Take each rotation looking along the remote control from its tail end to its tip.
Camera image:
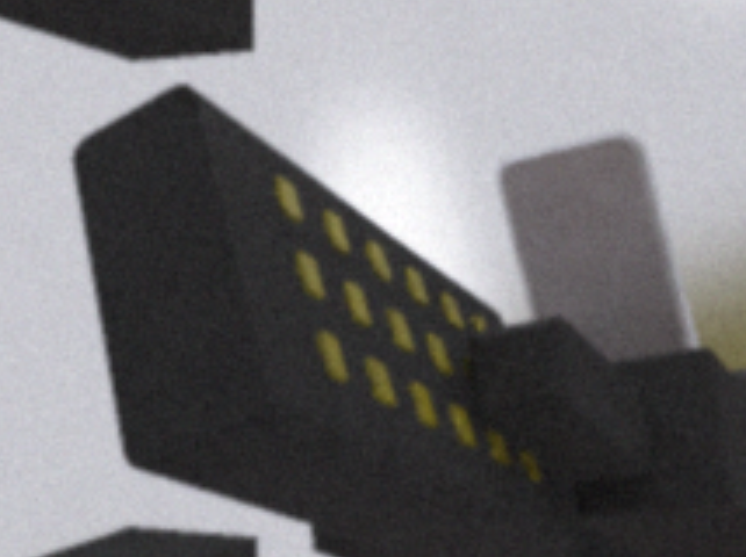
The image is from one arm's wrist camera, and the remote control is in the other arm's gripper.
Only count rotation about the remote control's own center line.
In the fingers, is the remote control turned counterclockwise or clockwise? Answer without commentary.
Clockwise
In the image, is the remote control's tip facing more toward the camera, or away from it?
Toward
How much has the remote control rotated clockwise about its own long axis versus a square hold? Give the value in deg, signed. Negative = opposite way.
13
